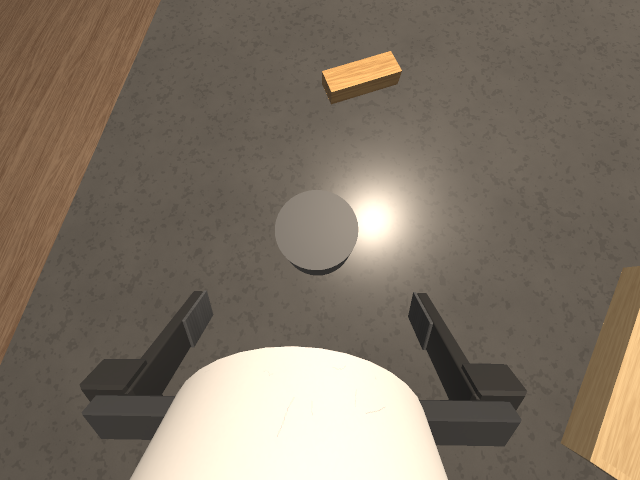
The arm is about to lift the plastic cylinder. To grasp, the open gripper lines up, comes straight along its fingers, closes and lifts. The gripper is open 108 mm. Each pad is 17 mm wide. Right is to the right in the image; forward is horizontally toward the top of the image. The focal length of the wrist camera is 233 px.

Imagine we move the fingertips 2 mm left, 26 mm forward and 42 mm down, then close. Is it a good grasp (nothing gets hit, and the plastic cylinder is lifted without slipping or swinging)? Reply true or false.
false
